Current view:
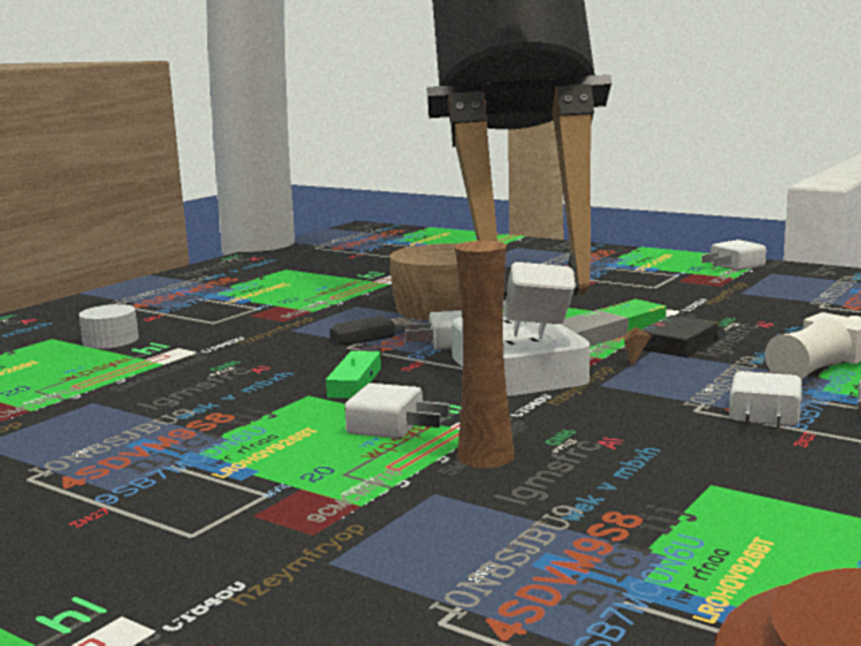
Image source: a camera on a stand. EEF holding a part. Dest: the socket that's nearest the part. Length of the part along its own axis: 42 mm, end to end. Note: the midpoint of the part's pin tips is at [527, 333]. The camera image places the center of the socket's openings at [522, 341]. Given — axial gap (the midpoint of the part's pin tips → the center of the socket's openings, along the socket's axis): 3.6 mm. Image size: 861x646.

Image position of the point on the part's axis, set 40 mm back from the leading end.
[542, 277]

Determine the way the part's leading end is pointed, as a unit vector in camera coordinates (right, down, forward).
[-0.13, 0.68, 0.72]

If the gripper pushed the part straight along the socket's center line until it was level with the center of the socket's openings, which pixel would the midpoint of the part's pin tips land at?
[527, 340]

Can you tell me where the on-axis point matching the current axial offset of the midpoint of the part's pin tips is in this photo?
[522, 334]

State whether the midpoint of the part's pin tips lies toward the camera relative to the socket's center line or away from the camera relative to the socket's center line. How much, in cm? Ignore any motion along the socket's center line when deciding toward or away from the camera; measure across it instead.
Unclear from this view: somewhere between 0.4 cm toward and 0.6 cm away. A closer look or another angle would help.

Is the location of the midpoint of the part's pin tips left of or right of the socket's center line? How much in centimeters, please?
right, 0.3 cm

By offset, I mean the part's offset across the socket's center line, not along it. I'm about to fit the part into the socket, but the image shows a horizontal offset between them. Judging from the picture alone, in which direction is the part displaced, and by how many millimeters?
Right, 3 mm.

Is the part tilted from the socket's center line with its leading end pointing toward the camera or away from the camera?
away

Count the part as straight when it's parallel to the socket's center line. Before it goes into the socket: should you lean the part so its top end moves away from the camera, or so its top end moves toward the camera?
away

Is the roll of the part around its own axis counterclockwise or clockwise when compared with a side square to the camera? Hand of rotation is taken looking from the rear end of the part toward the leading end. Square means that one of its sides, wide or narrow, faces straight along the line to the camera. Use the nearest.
counterclockwise

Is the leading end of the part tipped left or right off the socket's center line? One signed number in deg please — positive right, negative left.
-11

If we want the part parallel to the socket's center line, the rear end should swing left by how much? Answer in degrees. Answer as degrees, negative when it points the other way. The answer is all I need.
11

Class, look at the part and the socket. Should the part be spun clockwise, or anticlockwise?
anticlockwise

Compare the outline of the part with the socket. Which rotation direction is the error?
Clockwise

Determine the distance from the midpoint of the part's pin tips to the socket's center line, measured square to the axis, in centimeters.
0.3 cm
